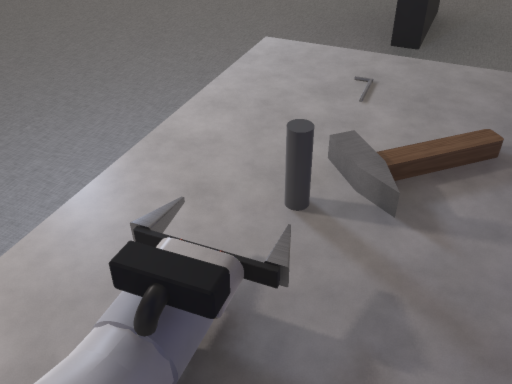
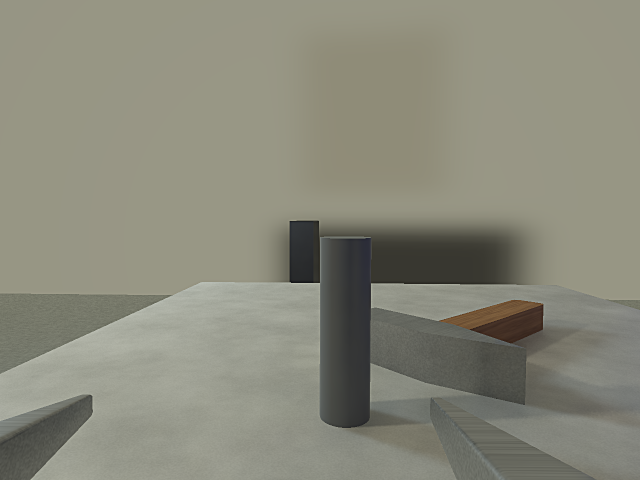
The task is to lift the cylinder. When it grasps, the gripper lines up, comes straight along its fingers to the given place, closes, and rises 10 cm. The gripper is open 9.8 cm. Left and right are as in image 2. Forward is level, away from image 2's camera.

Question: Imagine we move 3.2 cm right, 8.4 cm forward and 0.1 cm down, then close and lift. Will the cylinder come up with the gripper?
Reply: Yes
